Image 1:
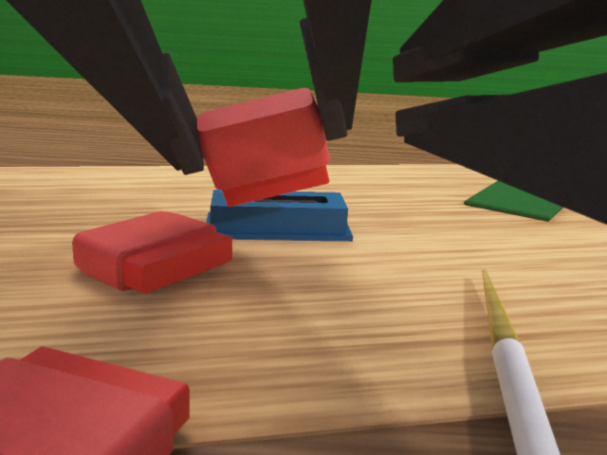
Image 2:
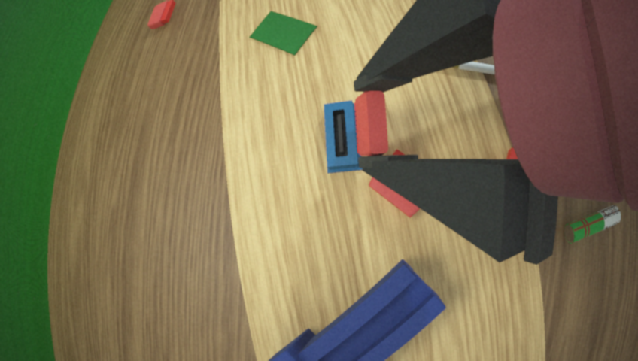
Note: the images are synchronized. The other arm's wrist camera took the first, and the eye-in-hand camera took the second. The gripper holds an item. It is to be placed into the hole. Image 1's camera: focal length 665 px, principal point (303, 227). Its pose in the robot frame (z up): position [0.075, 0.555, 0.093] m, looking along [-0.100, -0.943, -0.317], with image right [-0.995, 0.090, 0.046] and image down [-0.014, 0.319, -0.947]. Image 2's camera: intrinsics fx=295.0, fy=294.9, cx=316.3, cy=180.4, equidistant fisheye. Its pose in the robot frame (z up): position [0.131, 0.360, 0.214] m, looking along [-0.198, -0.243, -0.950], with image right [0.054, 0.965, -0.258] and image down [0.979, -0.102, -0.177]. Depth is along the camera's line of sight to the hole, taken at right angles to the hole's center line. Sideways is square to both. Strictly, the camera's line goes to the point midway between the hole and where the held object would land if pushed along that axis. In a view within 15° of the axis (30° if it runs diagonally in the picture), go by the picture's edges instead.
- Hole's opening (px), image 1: (278, 198)
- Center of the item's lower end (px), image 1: (277, 188)
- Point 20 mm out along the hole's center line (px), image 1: (280, 142)
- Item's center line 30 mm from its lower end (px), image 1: (254, 109)
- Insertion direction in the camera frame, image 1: [-0.05, 0.95, 0.32]
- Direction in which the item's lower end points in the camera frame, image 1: [0.20, 0.73, 0.65]
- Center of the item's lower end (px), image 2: (361, 127)
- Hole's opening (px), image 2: (340, 132)
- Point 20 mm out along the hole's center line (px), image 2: (334, 121)
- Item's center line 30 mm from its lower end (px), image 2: (377, 122)
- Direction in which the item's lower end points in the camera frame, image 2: [-0.14, -0.08, 0.99]
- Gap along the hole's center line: 8.1 mm
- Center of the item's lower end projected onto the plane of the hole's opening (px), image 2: (363, 131)
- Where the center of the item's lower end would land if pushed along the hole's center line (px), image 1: (276, 212)

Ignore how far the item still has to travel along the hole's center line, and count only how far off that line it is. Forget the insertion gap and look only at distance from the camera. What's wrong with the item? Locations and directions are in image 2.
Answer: Too close to the camera.

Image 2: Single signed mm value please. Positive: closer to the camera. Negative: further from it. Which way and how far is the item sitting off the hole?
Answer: 6.1

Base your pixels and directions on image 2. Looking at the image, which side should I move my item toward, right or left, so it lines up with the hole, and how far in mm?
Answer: Left, 14.7 mm

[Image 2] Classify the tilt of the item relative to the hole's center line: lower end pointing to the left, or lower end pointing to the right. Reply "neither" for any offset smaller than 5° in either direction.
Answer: Left

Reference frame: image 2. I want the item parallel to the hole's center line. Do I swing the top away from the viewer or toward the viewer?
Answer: Away

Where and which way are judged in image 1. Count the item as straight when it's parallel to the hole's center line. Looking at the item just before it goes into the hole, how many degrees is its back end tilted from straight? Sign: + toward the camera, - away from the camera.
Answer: +23°

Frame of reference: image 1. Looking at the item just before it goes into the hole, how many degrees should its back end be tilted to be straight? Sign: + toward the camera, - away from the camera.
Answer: -23°
